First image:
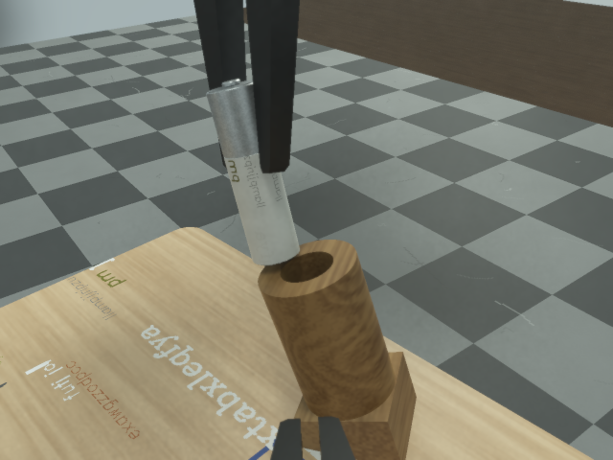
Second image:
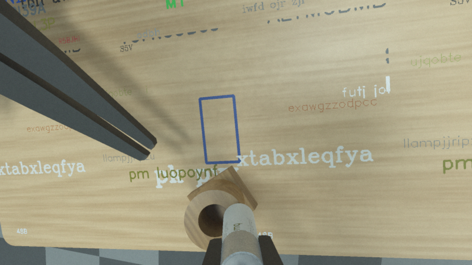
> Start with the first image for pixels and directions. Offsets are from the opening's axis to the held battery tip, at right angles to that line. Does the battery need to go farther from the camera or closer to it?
Closer to the camera, by 9 mm.

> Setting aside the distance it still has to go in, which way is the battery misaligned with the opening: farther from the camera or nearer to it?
Farther

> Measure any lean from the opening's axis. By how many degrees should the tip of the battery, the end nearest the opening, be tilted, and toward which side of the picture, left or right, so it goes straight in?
6° to the right

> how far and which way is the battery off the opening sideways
7 mm left

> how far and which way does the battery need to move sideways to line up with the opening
7 mm right

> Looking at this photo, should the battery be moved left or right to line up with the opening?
It should be moved right.

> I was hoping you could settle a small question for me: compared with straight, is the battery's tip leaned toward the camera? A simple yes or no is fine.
Yes
